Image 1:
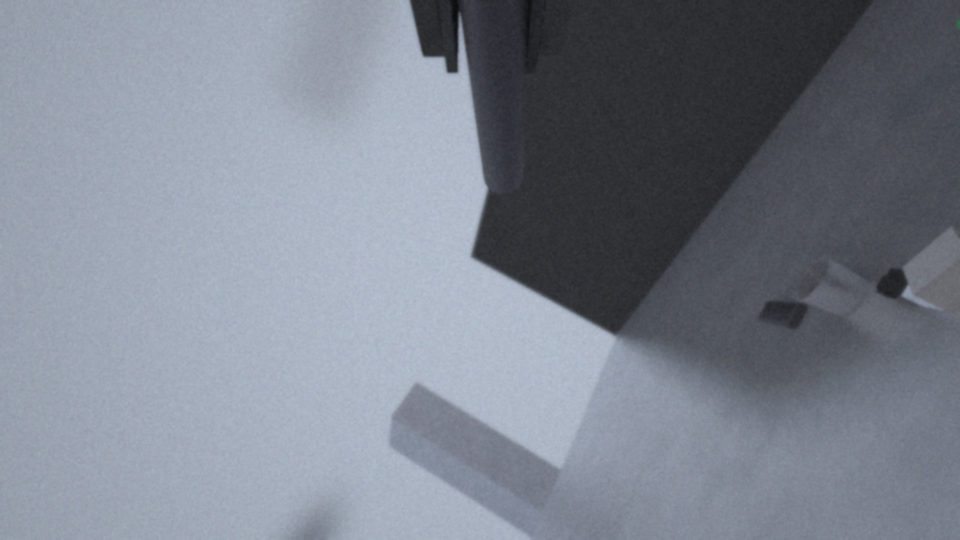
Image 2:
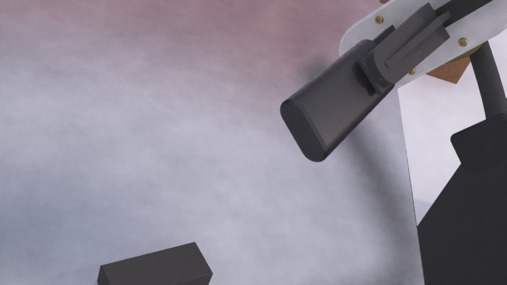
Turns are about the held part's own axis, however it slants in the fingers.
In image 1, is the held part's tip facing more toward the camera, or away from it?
away
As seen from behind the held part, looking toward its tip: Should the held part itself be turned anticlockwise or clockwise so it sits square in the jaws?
clockwise
